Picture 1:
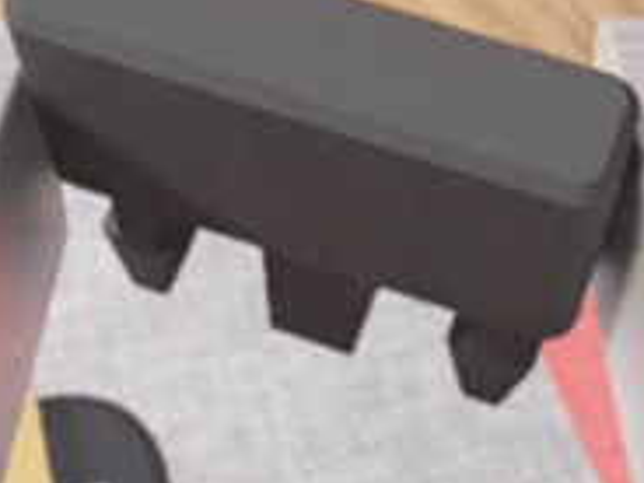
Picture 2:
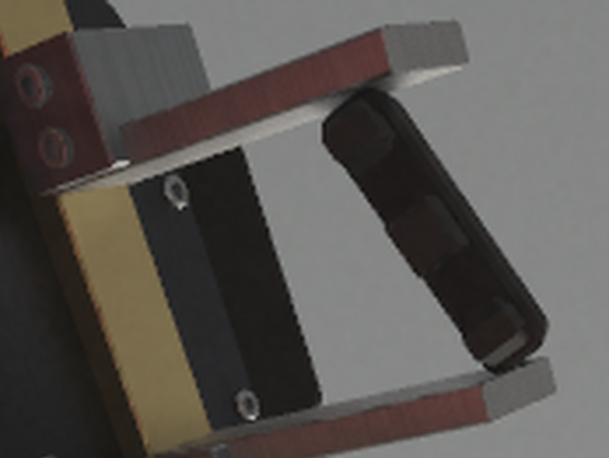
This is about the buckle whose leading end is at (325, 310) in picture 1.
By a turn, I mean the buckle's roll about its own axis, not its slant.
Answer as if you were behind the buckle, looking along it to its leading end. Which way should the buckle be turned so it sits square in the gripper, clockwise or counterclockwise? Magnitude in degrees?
Counterclockwise, 20°
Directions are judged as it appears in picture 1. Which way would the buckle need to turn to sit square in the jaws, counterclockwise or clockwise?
Counterclockwise
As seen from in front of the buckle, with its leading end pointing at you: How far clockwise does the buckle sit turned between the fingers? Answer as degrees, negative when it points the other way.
-20
